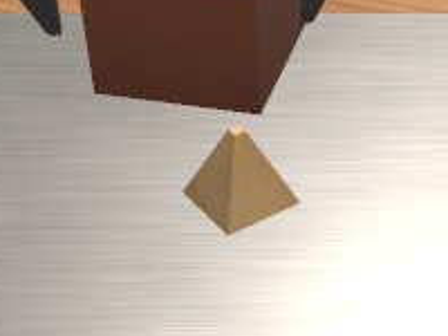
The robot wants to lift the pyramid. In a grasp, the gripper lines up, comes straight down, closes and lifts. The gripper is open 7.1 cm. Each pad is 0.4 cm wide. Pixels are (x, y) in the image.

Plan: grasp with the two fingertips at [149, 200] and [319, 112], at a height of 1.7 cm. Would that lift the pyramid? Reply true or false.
true
